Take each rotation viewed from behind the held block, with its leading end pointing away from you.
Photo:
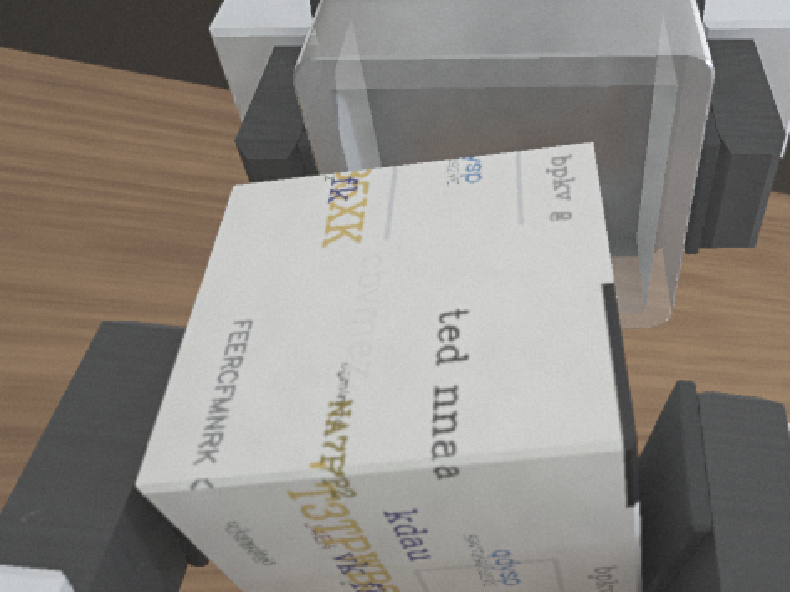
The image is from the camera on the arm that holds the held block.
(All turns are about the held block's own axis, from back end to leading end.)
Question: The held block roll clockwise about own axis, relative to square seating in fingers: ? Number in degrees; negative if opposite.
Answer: -15
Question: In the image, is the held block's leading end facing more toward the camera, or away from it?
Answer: Away
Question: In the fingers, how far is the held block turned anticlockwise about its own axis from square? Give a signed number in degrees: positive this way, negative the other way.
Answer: 15
